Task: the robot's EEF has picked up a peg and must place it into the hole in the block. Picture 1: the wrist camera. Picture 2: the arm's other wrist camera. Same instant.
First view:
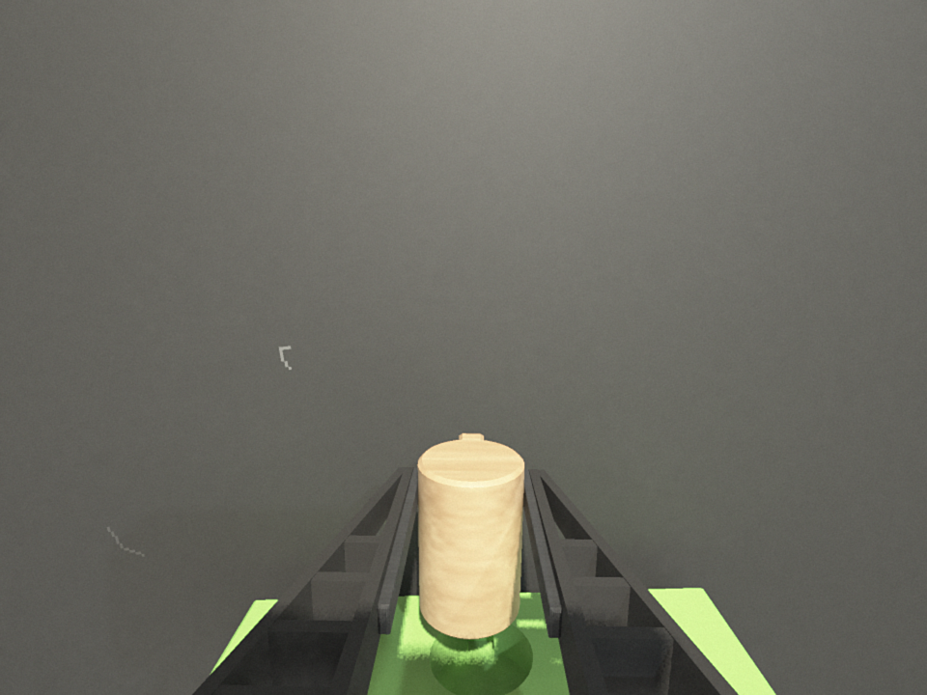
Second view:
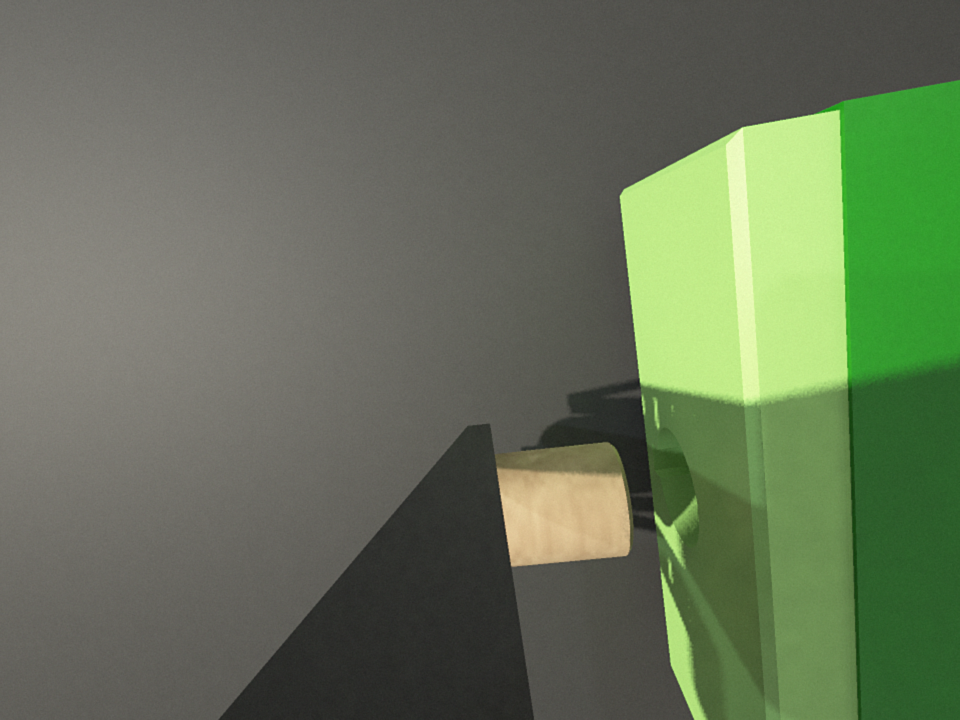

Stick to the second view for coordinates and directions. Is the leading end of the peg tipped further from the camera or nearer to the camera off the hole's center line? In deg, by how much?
2 degrees further

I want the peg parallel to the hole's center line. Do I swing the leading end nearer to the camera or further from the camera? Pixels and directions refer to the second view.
Nearer

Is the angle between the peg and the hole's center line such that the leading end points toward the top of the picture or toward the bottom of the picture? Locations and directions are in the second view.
Down

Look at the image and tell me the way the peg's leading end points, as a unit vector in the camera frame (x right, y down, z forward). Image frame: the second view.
[0.99, -0.11, -0.04]

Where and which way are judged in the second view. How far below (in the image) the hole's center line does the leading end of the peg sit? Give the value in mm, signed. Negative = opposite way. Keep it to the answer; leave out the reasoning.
+0.6

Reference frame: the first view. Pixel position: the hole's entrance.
[481, 653]

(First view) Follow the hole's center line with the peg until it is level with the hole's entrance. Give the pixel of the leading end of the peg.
[471, 644]

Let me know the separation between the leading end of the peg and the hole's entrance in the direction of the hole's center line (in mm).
9.6

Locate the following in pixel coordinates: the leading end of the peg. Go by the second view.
[619, 497]

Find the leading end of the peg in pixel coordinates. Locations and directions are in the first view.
[469, 603]

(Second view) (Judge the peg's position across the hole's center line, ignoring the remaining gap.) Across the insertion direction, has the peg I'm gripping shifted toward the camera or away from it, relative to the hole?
It has shifted away from the camera.

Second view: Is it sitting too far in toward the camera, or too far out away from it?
Too far out away from it

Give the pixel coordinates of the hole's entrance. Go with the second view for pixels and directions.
[676, 486]

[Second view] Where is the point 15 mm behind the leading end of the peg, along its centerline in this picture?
[538, 505]

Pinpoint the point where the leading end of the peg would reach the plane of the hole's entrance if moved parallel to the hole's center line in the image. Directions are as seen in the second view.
[672, 489]

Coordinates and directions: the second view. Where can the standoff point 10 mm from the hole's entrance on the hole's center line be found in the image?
[619, 493]

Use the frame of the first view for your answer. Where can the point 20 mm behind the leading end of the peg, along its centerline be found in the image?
[470, 513]

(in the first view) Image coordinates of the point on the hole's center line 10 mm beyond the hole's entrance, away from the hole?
[479, 610]

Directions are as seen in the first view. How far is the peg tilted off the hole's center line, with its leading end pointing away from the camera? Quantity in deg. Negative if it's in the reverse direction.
+1

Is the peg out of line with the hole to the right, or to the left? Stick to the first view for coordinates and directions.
left
